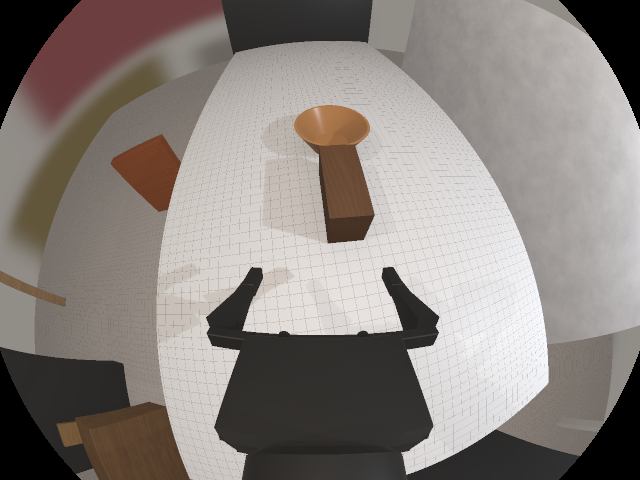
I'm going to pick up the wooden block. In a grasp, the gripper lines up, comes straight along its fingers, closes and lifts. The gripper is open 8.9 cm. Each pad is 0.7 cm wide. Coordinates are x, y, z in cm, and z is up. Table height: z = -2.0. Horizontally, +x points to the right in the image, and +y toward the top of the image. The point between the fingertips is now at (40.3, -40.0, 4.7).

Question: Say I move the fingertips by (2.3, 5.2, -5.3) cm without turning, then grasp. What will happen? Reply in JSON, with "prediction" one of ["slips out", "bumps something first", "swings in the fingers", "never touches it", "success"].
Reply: {"prediction": "slips out"}

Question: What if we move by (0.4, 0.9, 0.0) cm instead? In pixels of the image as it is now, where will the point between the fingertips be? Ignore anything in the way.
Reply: (327, 261)

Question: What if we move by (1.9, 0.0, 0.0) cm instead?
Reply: (348, 273)

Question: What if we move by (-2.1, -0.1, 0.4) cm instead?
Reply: (293, 272)

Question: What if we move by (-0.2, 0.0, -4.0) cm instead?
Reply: (320, 284)

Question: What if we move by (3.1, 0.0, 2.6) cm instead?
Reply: (372, 262)

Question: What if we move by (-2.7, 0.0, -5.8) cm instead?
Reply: (295, 288)

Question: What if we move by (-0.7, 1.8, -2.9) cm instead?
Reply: (314, 262)
